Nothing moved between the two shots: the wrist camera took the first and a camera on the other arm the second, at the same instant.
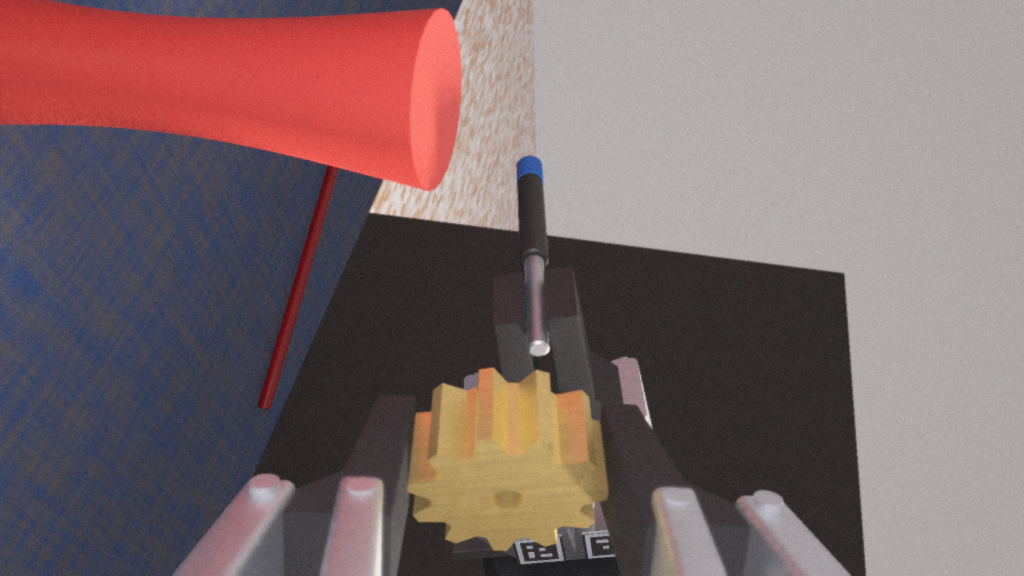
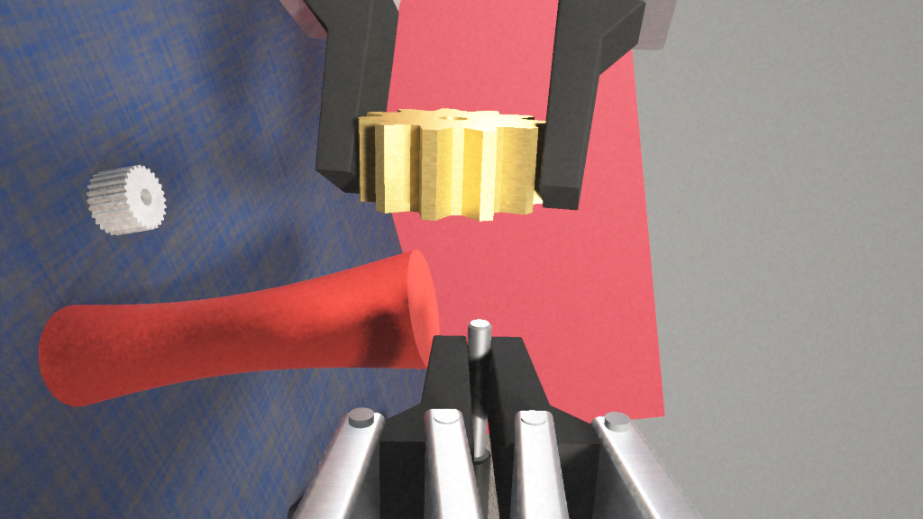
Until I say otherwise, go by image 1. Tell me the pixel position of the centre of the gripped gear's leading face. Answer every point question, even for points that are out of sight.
(507,429)
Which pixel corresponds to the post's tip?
(538,350)
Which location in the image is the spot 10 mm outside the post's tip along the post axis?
(539,380)
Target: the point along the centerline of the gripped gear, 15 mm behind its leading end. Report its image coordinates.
(507,488)
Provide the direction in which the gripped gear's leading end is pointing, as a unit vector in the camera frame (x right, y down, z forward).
[-0.01, -0.67, 0.74]
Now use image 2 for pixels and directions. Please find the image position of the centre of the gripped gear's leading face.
(451,197)
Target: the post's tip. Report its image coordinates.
(479,323)
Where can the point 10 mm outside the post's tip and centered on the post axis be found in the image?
(481,282)
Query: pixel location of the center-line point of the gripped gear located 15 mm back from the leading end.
(453,130)
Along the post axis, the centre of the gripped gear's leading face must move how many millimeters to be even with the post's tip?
28.0 mm
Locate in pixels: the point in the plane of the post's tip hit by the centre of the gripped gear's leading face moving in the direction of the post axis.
(448,313)
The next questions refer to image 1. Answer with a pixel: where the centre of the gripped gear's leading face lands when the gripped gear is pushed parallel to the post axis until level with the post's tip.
(506,338)
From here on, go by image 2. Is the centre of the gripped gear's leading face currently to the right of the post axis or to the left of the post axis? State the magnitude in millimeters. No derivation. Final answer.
Left, 7.5 mm
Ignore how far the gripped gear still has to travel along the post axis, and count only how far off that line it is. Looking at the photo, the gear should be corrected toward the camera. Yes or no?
Yes
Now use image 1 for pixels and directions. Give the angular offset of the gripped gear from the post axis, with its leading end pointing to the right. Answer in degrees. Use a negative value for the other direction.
0
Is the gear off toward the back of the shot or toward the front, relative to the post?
Toward the front
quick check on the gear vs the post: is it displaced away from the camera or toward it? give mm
toward the camera, 4.6 mm
